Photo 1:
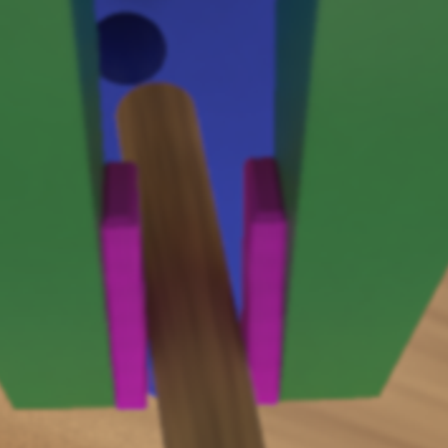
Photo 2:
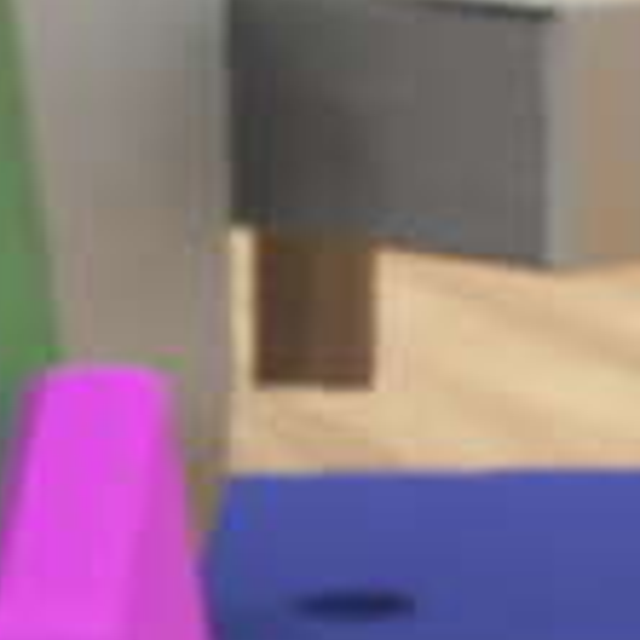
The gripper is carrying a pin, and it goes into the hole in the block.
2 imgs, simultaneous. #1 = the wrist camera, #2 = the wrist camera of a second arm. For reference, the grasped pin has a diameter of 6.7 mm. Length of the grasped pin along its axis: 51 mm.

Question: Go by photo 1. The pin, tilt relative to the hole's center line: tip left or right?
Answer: Left
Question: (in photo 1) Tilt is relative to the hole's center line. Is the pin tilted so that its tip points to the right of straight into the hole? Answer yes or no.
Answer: no
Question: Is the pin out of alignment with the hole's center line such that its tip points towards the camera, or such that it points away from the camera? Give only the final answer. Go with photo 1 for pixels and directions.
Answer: Towards
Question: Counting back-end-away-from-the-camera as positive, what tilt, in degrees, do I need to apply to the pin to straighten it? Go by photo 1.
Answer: -9 degrees
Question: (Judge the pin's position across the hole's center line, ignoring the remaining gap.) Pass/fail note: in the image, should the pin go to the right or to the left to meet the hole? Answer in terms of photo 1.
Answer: To the left
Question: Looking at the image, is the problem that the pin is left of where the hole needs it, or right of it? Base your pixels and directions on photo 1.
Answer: It's right of it.
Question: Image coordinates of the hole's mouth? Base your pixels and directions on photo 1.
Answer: (126, 49)
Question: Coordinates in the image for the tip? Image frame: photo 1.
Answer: (155, 114)
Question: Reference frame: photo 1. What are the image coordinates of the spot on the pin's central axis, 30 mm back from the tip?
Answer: (205, 395)
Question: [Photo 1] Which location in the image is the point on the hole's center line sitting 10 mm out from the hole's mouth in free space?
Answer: (126, 105)
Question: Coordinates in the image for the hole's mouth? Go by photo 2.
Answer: (351, 605)
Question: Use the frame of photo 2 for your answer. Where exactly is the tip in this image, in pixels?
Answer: (312, 390)
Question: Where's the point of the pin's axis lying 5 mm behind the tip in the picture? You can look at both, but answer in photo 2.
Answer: (313, 295)
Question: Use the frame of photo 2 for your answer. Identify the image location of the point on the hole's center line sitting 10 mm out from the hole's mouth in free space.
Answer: (347, 422)
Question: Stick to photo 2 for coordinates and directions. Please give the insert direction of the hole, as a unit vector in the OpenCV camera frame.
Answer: [-0.03, 0.93, 0.36]
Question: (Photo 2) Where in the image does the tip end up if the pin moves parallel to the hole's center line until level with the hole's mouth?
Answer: (318, 598)
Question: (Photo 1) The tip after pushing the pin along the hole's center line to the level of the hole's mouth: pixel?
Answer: (154, 49)
